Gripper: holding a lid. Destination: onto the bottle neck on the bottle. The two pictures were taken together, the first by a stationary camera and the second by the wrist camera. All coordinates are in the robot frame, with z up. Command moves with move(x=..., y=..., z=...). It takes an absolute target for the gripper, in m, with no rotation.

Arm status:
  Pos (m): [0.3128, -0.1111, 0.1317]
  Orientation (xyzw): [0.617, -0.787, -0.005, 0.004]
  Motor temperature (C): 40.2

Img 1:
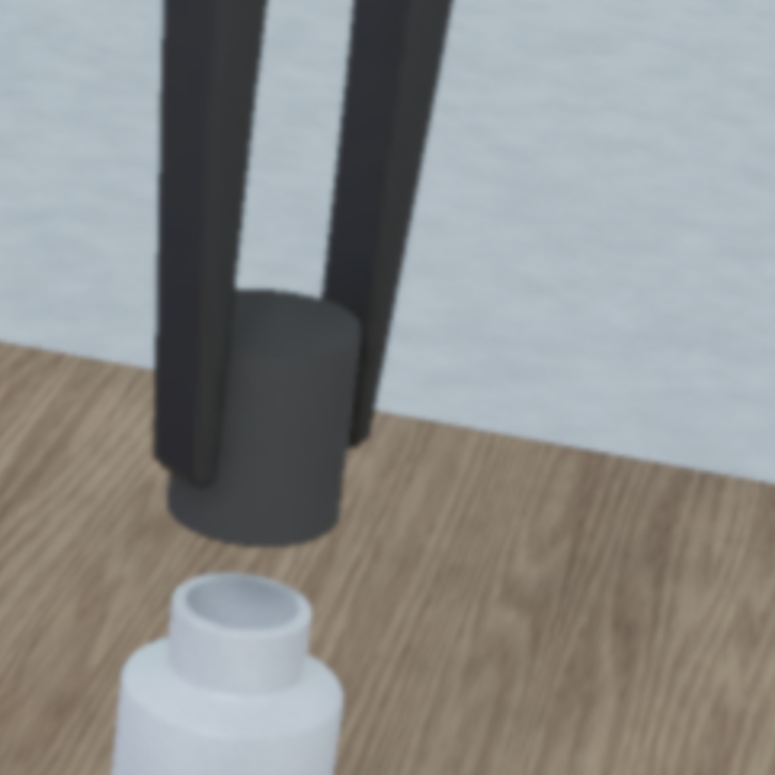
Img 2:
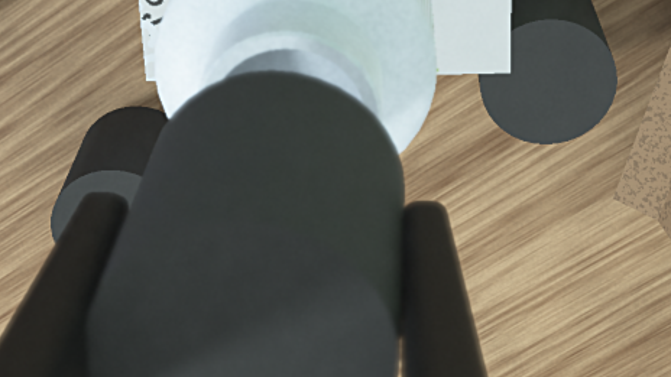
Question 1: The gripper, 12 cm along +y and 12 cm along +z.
move(x=0.3128, y=0.0089, z=0.2517)
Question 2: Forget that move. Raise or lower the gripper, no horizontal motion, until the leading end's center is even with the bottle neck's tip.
move(x=0.3128, y=-0.1111, z=0.1152)
